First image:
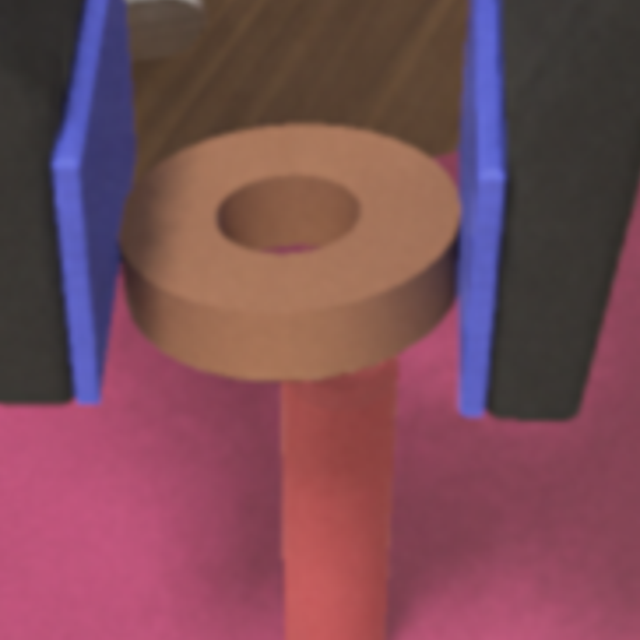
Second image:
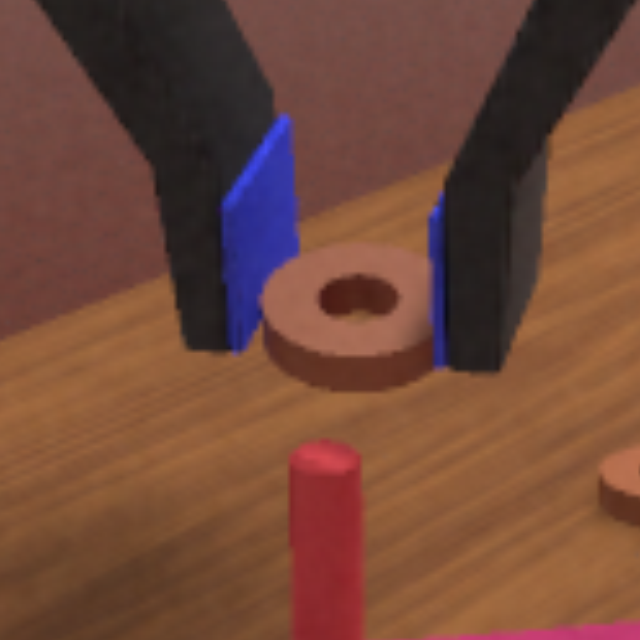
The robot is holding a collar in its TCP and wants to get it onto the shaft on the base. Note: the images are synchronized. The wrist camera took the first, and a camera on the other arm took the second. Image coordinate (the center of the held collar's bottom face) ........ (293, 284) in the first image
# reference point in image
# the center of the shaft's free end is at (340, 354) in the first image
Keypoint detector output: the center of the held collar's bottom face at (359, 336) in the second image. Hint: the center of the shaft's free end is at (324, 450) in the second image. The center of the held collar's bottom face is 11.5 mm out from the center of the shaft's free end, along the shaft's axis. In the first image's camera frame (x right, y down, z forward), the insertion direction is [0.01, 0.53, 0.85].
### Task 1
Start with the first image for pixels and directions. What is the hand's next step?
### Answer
Tilt the collar's top 3° to the right and 15° nearer to the camera, pivoting on its lower end. Move the collar 3.0 mm to the right and 3.9 mm further from the camera. Then push it straight on.
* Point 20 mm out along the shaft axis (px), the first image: (344, 134)
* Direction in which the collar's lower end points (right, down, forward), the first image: [0.06, 0.74, 0.67]
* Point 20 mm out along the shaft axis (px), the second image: (321, 270)
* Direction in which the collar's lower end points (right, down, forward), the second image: [0.00, 0.86, 0.51]
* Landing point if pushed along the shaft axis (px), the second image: (360, 438)
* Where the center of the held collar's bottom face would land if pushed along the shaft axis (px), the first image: (294, 402)
